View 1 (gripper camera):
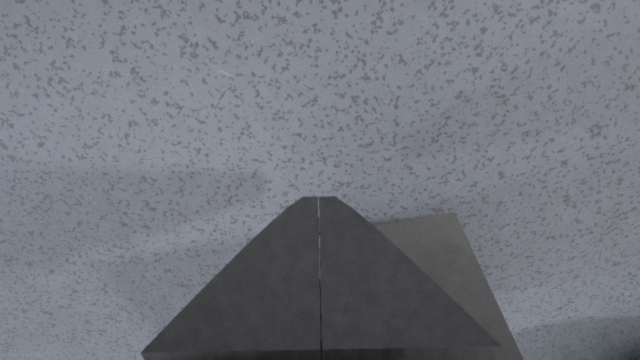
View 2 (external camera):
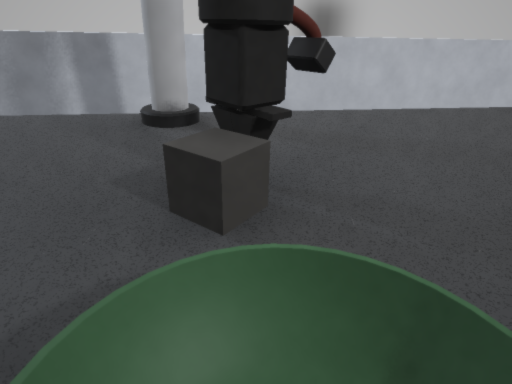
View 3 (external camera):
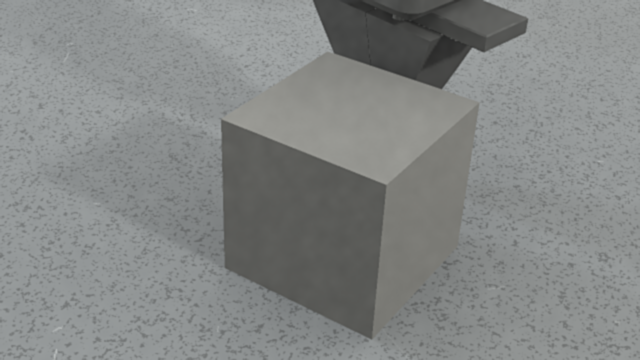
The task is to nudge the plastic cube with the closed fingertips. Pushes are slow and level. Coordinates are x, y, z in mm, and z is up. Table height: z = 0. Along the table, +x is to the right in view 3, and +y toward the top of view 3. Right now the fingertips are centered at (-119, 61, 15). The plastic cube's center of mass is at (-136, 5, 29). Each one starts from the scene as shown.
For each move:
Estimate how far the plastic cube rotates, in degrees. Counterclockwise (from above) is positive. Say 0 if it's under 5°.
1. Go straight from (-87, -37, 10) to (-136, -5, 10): -12
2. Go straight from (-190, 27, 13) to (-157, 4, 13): 8
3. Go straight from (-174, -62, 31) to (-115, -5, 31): 26
